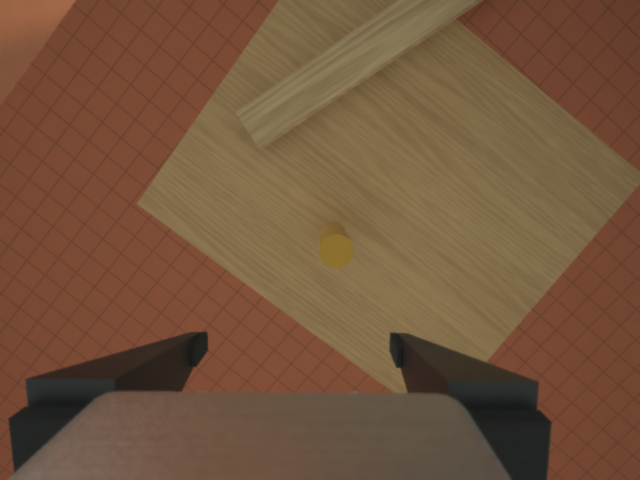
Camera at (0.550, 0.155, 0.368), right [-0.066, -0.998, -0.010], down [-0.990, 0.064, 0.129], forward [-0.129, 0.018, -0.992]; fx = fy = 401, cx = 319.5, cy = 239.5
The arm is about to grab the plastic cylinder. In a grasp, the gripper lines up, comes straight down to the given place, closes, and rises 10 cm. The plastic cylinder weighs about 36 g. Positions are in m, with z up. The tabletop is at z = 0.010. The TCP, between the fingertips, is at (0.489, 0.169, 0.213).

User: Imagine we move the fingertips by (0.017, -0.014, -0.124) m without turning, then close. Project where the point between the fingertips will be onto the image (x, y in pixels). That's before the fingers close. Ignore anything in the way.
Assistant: (328, 249)

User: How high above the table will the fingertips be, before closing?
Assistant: 0.079 m

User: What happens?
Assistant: It's held firmly, and lifts cleanly.

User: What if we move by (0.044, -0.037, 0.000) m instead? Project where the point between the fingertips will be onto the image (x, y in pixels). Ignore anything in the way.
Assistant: (384, 225)

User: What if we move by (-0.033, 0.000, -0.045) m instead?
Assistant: (308, 368)

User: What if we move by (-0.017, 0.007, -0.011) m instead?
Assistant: (286, 369)

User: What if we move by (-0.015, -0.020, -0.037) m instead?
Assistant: (345, 338)

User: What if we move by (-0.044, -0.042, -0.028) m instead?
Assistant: (394, 401)

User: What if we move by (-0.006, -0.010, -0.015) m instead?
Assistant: (325, 339)

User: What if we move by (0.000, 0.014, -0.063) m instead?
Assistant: (280, 300)

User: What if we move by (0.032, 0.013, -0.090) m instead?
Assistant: (283, 236)
